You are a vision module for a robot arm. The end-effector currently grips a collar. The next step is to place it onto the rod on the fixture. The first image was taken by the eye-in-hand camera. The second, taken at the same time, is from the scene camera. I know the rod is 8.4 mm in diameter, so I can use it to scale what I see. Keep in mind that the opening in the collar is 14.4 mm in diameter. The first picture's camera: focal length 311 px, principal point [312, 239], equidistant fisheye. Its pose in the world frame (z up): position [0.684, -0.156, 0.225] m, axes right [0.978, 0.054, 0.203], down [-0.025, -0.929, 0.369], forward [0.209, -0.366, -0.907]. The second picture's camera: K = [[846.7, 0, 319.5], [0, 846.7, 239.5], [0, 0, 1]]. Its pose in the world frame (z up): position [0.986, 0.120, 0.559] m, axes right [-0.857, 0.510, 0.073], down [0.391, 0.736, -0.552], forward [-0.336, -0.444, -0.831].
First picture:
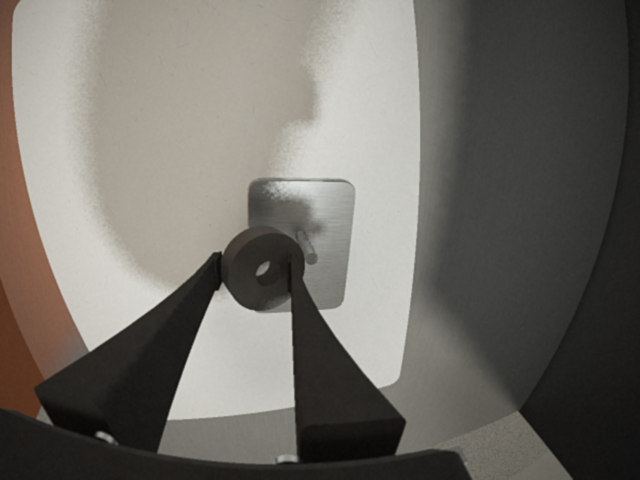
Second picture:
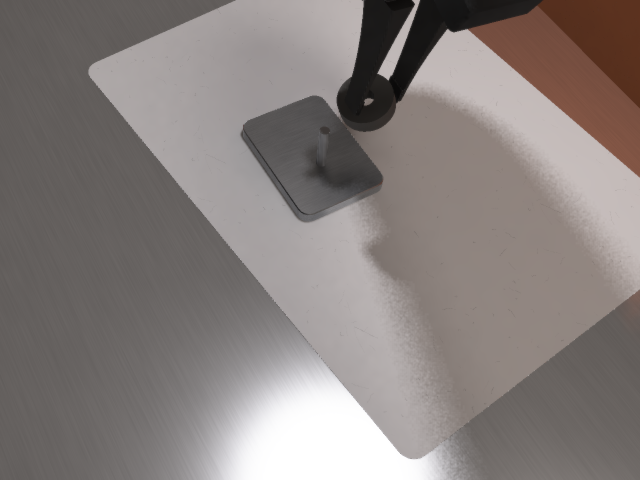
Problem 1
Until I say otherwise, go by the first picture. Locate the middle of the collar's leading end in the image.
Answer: [258, 263]

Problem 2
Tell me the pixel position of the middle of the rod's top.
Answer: [311, 259]

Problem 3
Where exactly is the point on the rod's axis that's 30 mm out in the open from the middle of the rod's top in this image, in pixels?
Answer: [322, 282]

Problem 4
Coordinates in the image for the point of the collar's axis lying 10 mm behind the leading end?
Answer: [265, 270]

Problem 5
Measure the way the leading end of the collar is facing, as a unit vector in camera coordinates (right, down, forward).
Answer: [-0.53, -0.31, 0.79]

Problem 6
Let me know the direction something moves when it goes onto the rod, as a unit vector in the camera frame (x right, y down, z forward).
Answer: [-0.20, -0.37, 0.91]

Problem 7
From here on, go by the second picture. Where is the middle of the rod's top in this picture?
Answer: [324, 130]

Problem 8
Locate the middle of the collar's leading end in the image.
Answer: [367, 106]

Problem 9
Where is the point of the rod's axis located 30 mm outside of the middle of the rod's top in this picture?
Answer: [327, 104]

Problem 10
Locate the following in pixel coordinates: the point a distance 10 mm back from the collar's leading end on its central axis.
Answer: [365, 100]

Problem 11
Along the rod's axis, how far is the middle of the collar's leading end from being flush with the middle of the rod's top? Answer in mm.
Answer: 16.7 mm

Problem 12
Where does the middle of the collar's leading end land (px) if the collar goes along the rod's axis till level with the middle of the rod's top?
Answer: [365, 120]

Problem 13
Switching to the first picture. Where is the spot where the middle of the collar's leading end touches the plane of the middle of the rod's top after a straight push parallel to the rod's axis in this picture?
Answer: [256, 251]

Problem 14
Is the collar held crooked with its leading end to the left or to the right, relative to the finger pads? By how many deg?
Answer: 28° left

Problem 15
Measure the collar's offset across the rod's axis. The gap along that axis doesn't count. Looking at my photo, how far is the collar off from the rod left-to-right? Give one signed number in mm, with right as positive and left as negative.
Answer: -31.4 mm

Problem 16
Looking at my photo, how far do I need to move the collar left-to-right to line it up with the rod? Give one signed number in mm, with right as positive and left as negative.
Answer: +31.4 mm

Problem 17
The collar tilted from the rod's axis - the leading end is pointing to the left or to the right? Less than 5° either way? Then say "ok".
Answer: Left

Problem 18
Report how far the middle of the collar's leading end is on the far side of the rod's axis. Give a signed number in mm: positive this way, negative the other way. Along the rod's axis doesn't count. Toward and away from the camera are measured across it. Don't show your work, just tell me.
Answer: -15.5

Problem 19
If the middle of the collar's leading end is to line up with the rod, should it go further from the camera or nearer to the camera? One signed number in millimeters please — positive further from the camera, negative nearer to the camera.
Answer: 15.5

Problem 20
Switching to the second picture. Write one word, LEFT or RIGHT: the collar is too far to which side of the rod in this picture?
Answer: RIGHT

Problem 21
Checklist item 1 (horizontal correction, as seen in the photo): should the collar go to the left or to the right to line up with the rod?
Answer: Left
